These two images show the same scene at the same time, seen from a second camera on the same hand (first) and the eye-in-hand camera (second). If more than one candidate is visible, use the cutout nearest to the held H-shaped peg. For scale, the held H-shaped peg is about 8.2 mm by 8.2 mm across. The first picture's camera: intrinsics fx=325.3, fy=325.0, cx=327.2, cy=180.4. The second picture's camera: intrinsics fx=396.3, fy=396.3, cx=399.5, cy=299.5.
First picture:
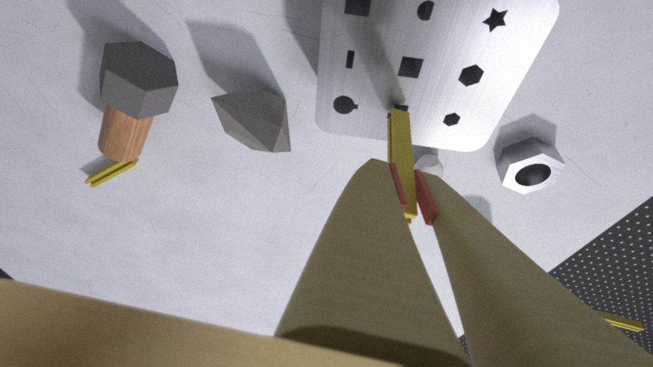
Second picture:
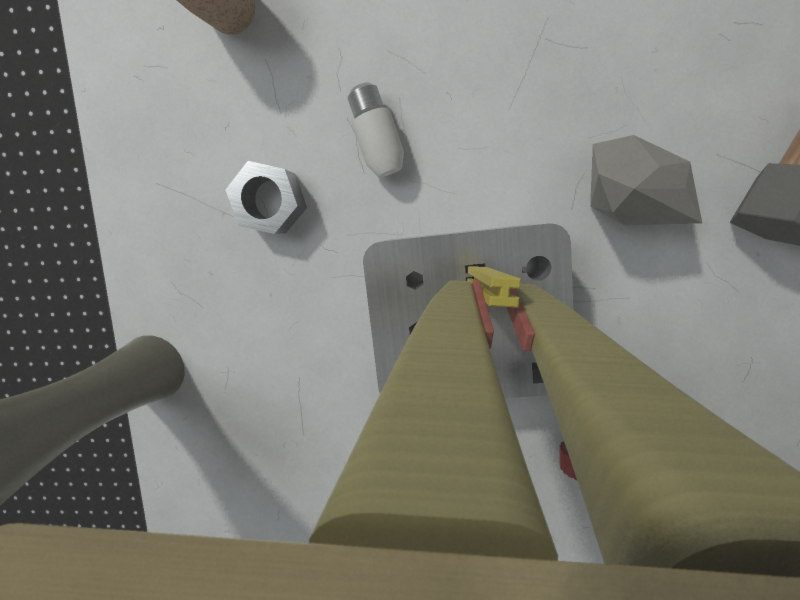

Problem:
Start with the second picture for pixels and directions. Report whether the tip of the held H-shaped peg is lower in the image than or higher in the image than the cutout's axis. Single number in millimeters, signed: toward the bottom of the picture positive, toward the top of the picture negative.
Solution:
+0.3

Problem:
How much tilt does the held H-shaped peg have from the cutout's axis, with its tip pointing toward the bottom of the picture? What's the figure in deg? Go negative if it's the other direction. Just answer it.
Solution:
+2

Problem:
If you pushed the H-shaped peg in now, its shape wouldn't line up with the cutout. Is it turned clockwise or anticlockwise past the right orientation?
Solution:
It's turned clockwise past it.

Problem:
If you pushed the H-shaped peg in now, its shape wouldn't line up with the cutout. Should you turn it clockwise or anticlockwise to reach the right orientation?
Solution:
Turn it anticlockwise.
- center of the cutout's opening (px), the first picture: (397,112)
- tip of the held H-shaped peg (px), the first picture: (397,116)
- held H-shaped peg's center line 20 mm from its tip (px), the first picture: (399,143)
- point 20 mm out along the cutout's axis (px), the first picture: (399,137)
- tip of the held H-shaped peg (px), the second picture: (477,276)
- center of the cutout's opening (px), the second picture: (475,274)
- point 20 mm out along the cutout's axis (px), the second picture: (482,280)
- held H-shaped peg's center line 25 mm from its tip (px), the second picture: (485,281)
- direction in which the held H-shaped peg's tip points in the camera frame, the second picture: [0.06, -0.13, 0.99]
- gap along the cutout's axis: 3.8 mm
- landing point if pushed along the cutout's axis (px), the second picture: (475,275)
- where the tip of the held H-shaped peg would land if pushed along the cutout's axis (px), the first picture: (397,111)

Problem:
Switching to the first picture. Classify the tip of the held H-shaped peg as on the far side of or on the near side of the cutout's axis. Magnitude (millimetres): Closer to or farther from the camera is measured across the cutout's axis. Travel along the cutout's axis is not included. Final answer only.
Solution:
0.2 mm to the near side
